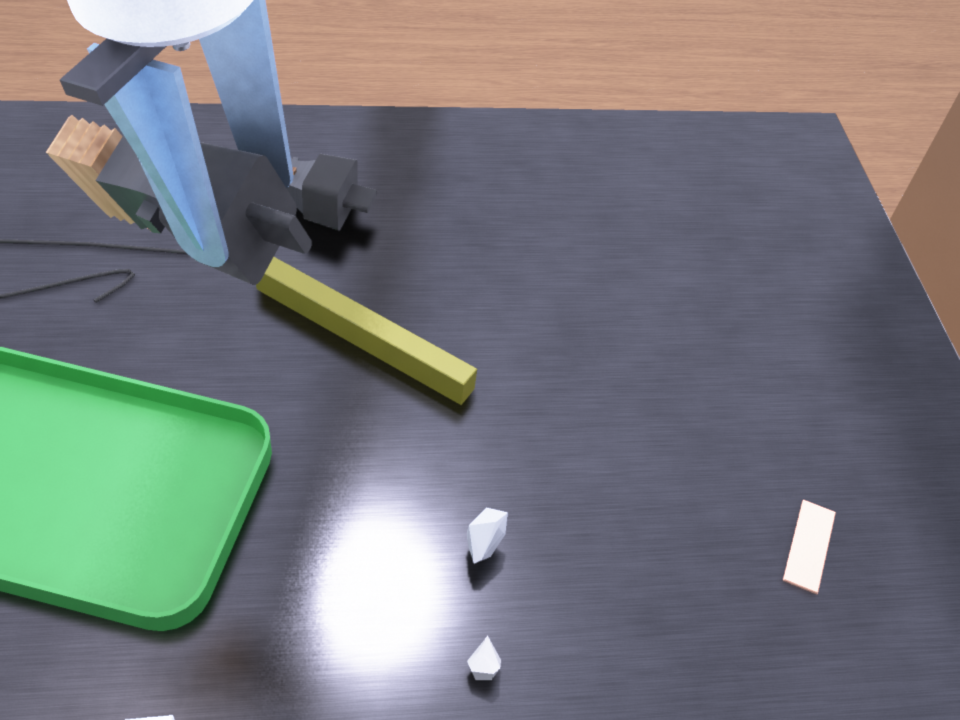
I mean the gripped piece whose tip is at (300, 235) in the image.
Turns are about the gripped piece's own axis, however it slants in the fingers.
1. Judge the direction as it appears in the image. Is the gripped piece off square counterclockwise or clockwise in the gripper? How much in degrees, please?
counterclockwise, 17°
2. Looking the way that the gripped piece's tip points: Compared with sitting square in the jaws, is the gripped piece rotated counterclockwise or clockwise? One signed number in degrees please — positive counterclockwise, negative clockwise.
-17
